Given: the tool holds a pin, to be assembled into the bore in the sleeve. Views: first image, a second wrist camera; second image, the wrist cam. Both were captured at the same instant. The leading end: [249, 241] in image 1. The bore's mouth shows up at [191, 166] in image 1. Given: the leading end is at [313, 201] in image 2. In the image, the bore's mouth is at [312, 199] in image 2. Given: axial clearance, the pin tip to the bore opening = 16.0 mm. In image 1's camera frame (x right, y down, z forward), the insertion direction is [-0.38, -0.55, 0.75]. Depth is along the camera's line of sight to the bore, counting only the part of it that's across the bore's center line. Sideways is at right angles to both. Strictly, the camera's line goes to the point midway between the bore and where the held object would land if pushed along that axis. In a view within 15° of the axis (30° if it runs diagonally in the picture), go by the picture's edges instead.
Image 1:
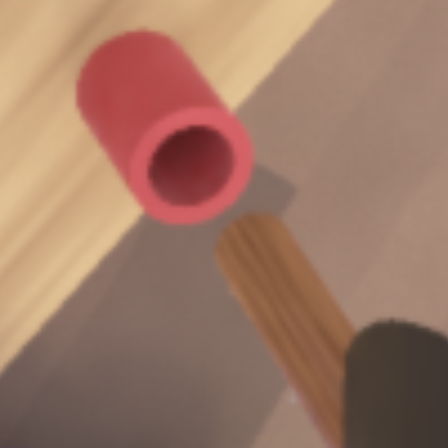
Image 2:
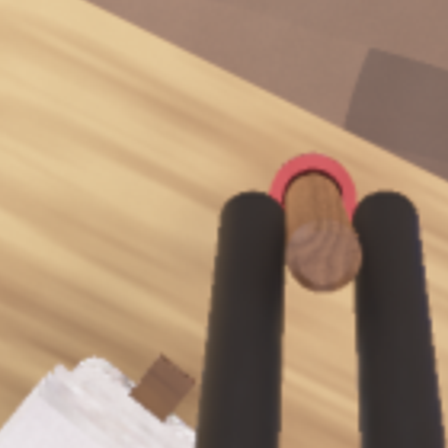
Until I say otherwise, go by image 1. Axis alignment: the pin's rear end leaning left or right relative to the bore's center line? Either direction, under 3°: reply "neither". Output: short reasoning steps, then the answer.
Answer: Leading end at [249, 241]
20 mm back along its center line: [317, 348]
If it were straight, that would be at [325, 346]
The difference has a component of 7.3 px left
At about 11.03 px/mm, that's 7.3 / 11.03 = 0.7 mm
Its rear end leans asin(0.7 / 20) = 2° that way, so its leading end points right
Answer: neither
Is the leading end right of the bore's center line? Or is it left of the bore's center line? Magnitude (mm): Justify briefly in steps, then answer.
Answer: Leading end at [249, 241], bore at [191, 166]
Gap along the axis ≈ 16.0 mm
Pushed straight in, it lands at [196, 166]
Its miss has a component of 3.6 px right
Scale that way ≈ 9.78 px/mm
Offset = 3.6 / 9.78 = 0.4 mm
Answer: right, 0.4 mm
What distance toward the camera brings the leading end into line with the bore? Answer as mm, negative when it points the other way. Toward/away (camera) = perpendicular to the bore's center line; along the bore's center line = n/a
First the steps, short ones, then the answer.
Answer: Leading end at [249, 241], bore at [191, 166]
Gap along the axis ≈ 16.0 mm
Pushed straight in, it lands at [196, 166]
Its miss has a component of 2.7 px away from the camera
Scale that way ≈ 8.23 px/mm
Offset = 2.7 / 8.23 = 0.3 mm
Answer: +0.3
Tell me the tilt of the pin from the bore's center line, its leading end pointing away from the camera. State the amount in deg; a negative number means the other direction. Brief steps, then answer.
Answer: If it were straight, the pin would be seen about 36° from end-on
It's seen about 35° from end-on
Its rear end leans 36 - 35 = 1° toward the camera, so its leading end points away from the camera
Answer: +1
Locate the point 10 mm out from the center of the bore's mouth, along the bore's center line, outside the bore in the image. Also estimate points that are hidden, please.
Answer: [224, 212]
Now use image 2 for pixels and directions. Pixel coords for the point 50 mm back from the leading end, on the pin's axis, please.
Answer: [320, 239]
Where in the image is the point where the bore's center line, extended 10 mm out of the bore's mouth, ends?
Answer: [313, 202]
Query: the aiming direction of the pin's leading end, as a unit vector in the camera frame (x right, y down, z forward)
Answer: [-0.01, -0.10, 0.99]
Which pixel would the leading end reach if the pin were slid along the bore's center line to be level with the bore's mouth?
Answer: [312, 196]
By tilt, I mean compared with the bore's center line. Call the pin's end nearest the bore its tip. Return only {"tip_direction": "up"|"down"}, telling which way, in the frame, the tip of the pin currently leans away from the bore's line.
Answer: {"tip_direction": "up"}
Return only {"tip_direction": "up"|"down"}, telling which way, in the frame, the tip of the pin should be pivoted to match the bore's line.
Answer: {"tip_direction": "down"}
